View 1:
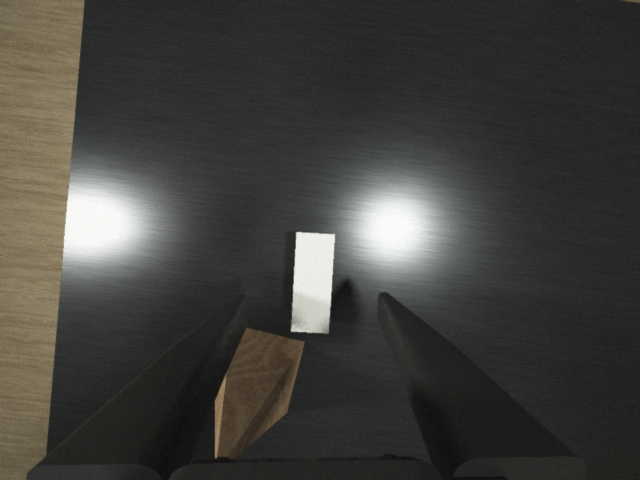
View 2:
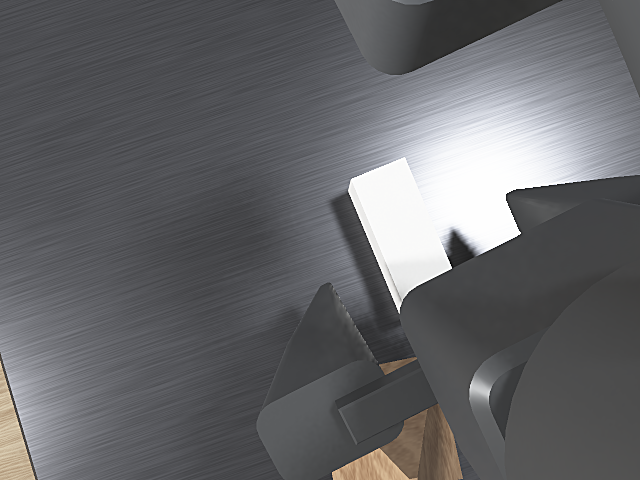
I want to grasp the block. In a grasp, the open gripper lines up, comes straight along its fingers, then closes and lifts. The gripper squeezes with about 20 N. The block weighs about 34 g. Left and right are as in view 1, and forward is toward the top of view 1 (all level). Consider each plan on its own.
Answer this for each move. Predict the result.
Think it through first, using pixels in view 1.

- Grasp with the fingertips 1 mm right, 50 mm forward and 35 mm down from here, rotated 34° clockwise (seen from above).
Open fingertips: (271, 184) and (360, 242)
Their height above the table: 10 mm
Way in: clear.
The fingers overlap it by 22 mm from their tips.
They meet a corner or a slope.
That's too steep for friction to hold.
Answer: It slips out as the fingers close.

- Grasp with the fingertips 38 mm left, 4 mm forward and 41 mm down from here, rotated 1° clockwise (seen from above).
Open fingertips: (207, 283) and (308, 283)
Their height above the table: 3 mm
Way in: a finger hits the block at (307, 315).
Answer: A finger hits the block on the way in.

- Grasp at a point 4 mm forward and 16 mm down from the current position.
Open fingertips: (255, 291) and (371, 290)
Their height above the table: 28 mm
Way in: clear.
The fingers overlap it by 3 mm from their tips.
Width at the pads: 22 mm
Once gripped, the pads press on it about 5° from head-on.
Weight: about 34 g
Center of mass: (313, 278)
The pads can hold that.
Answer: It's held firmly, and lifts cleanly.

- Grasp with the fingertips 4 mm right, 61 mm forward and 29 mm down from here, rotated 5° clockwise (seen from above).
Open fingertips: (265, 192) and (374, 200)
Their height above the table: 15 mm
Way in: clear.
Between the pads: nothing. They close 10 mm to the side of it.
Answer: The fingers miss it, and close on air.

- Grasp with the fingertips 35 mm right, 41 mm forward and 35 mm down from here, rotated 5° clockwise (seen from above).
Open fingertips: (316, 224) and (421, 233)
Their height above the table: 9 mm
Way in: a finger hits the block at (314, 245).
Answer: A finger hits the block on the way in.
